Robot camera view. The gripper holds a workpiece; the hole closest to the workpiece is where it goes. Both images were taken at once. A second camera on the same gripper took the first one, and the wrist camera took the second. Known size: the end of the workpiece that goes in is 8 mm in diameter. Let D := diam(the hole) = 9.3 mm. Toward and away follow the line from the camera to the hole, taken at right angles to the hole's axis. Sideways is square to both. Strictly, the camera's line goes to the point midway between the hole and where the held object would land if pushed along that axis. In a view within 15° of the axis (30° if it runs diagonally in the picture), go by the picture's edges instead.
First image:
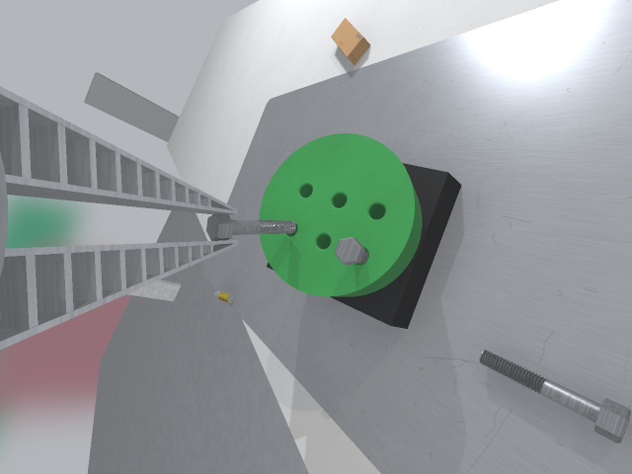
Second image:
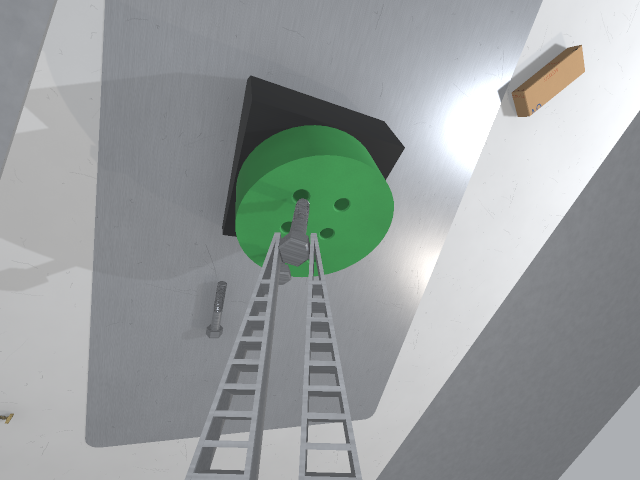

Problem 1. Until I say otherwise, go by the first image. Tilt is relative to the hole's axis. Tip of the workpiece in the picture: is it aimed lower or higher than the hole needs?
higher

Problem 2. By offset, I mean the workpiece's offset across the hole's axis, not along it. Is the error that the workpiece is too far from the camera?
No

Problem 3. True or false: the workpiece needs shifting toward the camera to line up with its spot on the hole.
False

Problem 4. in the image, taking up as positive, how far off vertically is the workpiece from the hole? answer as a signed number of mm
+1.7 mm

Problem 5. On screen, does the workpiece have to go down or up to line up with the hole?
Down

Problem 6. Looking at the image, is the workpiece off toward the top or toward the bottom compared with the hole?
It's off toward the top of the image.

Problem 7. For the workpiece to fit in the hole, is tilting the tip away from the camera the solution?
Yes
